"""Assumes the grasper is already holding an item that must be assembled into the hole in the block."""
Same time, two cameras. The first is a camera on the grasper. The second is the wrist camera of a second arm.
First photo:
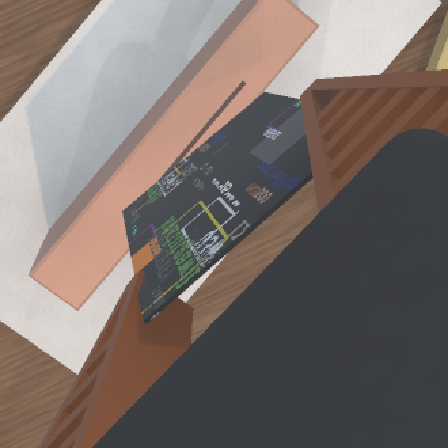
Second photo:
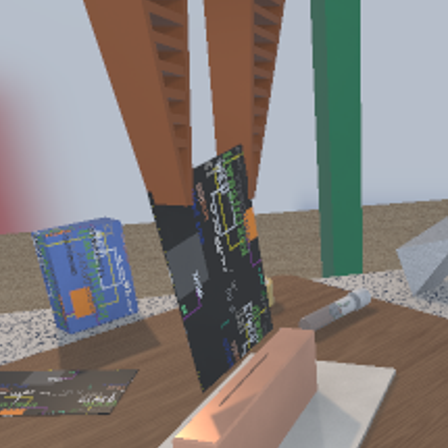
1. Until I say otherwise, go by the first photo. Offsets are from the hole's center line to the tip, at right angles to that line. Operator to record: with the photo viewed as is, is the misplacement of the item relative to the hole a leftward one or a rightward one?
Rightward
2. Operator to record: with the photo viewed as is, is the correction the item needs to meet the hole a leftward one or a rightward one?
Leftward
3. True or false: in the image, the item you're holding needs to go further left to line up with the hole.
True
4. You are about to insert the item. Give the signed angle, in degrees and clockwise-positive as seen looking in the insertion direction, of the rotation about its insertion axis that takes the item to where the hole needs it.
-12.1°
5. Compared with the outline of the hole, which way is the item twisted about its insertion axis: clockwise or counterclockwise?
It's twisted clockwise.
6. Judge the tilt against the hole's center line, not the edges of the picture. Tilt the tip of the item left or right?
Right
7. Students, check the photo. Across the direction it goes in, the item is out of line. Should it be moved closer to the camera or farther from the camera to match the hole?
Farther
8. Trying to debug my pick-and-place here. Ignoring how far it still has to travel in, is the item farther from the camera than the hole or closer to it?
Closer
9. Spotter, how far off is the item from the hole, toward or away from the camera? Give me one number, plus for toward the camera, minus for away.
+2.2 mm
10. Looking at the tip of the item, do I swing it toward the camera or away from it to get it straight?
Toward
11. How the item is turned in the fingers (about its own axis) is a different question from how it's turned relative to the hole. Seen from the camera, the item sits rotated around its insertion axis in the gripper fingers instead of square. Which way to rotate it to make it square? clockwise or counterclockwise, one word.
counterclockwise
